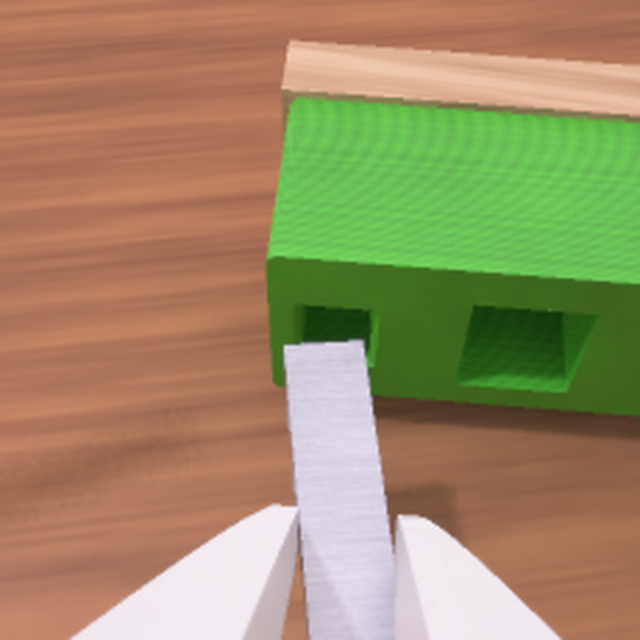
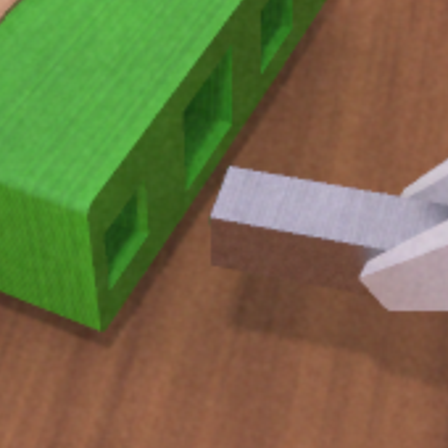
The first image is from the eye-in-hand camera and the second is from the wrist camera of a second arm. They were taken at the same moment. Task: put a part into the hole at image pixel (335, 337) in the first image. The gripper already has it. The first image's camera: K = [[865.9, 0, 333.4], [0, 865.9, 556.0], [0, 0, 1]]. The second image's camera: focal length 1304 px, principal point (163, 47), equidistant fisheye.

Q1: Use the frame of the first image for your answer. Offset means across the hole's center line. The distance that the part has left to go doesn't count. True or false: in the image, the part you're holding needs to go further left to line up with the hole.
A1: False
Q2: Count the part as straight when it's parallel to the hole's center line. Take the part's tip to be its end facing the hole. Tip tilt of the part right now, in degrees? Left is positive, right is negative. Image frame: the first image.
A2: +9.9°
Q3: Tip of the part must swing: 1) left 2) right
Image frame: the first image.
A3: 2
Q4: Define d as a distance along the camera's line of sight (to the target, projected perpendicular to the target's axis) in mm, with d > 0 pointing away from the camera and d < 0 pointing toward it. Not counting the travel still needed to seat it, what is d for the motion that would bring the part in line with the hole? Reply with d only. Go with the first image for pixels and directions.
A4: 17.3
